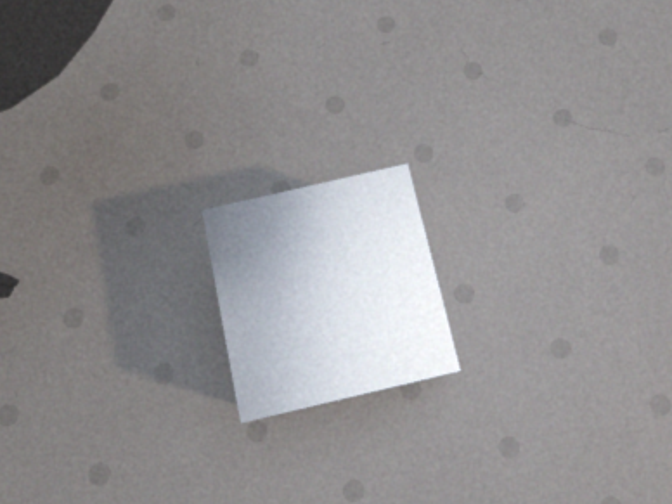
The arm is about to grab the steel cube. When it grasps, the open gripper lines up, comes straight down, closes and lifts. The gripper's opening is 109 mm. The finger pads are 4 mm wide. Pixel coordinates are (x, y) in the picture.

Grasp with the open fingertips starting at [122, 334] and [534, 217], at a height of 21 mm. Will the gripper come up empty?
No
